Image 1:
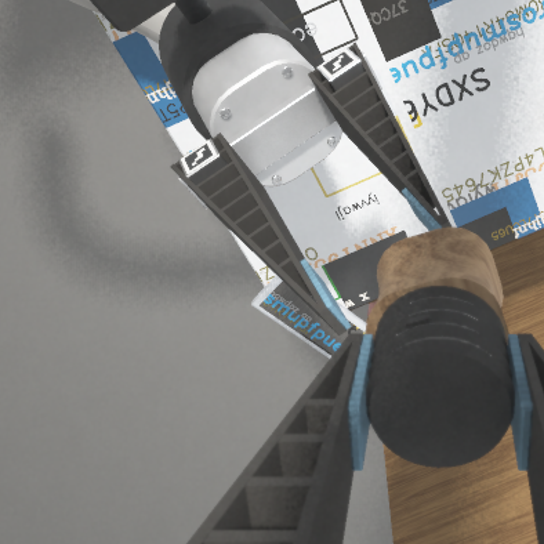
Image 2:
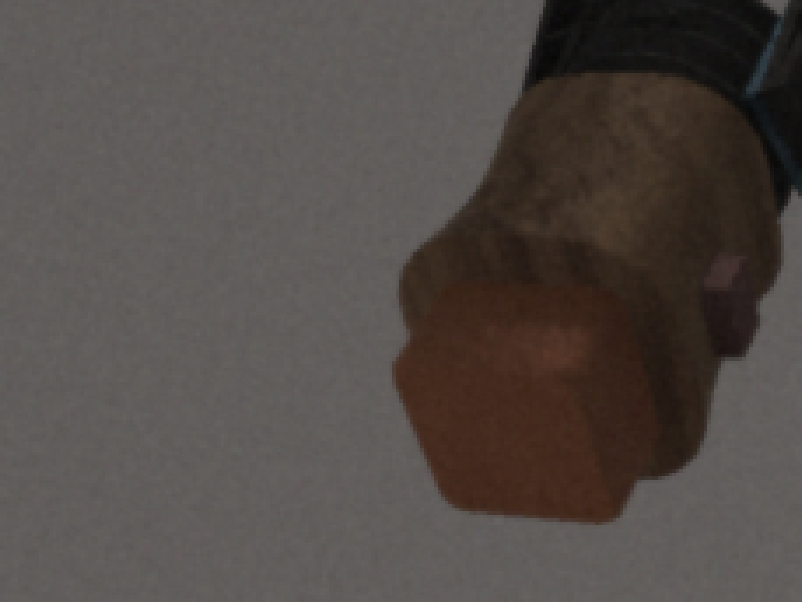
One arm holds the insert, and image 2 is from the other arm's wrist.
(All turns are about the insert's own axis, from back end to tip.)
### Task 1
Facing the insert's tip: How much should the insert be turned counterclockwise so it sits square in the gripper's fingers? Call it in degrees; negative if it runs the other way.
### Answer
17
